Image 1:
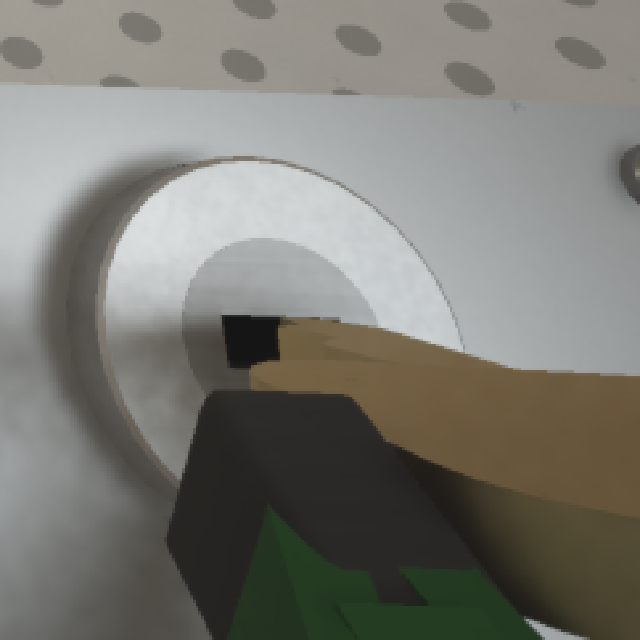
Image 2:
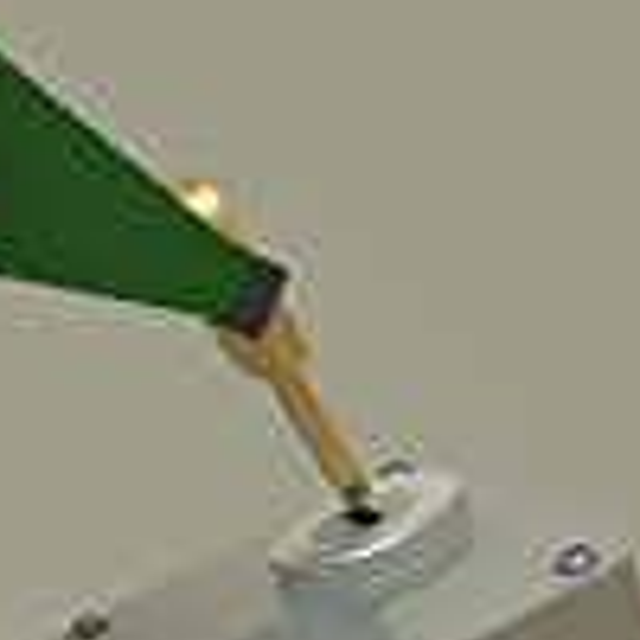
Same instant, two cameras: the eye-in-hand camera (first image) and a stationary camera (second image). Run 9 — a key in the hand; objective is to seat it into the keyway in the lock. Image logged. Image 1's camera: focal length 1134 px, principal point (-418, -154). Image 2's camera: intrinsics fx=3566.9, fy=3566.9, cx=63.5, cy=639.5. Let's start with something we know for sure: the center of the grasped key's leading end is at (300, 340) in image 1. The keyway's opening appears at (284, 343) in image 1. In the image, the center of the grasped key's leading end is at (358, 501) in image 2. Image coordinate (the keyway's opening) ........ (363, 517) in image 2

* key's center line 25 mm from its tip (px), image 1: (579, 445)
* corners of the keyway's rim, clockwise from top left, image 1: (220, 314), (338, 318), (349, 372), (228, 368)
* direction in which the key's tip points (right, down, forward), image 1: [0.12, 0.23, 0.96]
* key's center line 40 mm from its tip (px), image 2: (180, 212)
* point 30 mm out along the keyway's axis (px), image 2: (269, 286)
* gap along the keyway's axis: 2.0 mm
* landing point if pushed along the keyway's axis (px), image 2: (364, 516)
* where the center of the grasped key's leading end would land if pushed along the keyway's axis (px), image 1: (282, 338)
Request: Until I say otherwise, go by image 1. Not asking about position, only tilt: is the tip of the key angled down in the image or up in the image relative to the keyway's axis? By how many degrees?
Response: up, 8 degrees
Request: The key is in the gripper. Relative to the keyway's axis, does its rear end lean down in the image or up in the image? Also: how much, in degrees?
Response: down, 8 degrees
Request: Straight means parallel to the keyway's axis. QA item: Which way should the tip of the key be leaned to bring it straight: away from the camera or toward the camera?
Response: The tip should be leaned 6° toward the camera.
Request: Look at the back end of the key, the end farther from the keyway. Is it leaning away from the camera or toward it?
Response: Toward it
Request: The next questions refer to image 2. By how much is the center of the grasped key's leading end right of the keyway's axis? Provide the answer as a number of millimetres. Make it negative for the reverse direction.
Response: +0.2
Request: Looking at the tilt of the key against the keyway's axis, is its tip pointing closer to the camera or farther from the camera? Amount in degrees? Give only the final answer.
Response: closer, 4 degrees
